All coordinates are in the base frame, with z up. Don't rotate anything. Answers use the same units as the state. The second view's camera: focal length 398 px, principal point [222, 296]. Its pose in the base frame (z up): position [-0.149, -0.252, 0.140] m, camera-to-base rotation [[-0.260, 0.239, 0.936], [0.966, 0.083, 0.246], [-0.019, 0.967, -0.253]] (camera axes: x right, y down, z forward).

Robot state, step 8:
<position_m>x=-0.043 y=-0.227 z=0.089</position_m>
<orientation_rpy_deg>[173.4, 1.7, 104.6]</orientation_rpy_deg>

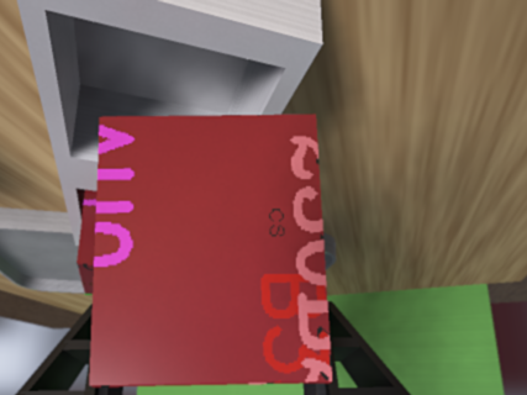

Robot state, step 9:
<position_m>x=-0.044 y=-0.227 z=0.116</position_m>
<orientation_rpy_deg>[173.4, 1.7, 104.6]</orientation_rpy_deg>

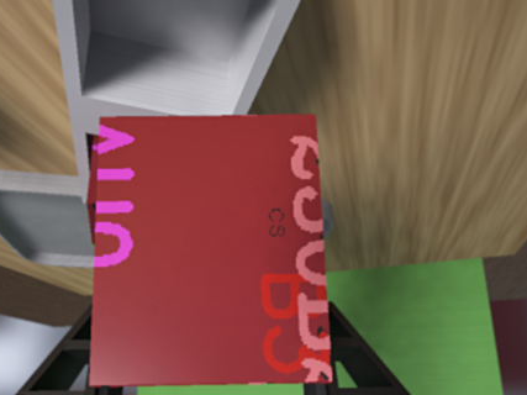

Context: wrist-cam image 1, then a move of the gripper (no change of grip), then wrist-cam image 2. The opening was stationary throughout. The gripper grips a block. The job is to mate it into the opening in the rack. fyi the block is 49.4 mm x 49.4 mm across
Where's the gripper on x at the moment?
-0.044

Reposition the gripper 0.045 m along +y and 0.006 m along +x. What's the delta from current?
x=0.006 y=0.045 z=0.000

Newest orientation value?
[173.4, 1.7, 104.6]
